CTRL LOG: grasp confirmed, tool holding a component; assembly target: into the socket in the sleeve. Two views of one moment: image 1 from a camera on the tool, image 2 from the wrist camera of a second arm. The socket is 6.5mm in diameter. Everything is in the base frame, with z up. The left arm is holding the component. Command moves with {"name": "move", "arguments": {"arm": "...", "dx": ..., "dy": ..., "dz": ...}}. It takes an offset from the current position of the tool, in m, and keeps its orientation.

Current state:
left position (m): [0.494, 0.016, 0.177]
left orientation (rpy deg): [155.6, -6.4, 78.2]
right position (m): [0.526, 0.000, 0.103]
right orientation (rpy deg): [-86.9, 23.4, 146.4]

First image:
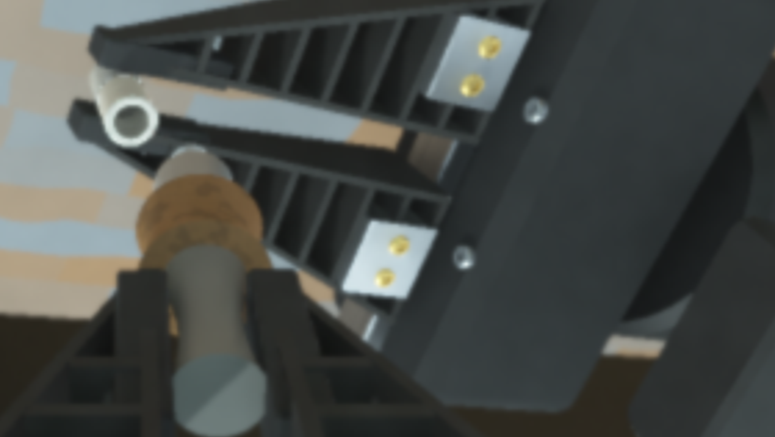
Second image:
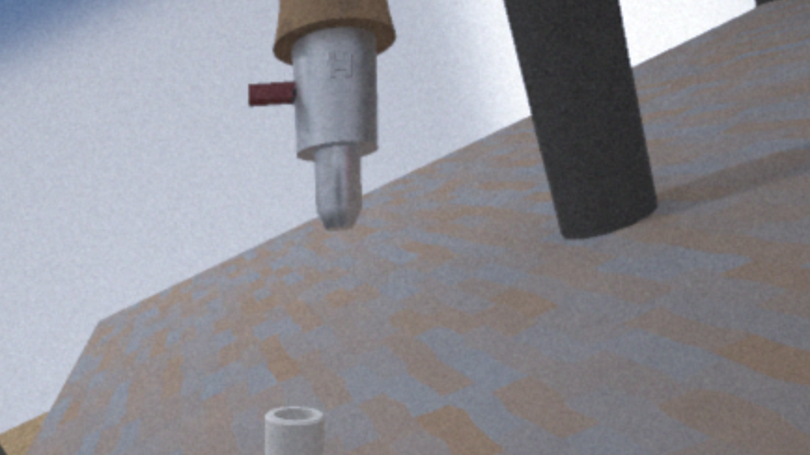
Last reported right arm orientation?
[-86.9, 23.4, 146.4]

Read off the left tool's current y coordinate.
0.016 m
